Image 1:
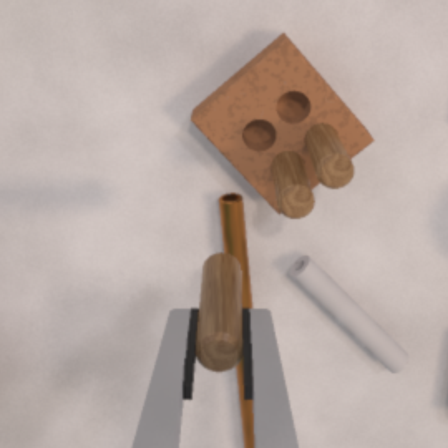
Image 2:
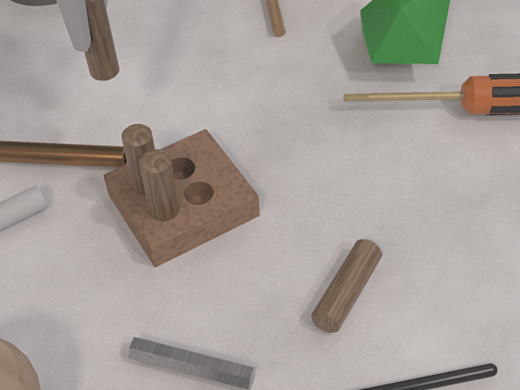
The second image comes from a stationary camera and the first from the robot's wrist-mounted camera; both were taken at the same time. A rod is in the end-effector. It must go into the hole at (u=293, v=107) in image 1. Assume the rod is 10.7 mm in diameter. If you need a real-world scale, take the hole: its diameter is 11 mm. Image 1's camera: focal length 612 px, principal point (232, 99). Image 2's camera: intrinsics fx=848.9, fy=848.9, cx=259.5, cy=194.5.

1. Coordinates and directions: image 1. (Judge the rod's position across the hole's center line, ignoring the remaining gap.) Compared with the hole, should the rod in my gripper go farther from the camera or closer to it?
It should go closer to the camera.
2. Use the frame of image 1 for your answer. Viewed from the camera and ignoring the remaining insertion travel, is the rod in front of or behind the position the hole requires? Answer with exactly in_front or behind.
behind
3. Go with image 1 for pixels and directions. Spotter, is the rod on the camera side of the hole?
No
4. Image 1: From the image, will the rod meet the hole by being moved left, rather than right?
No
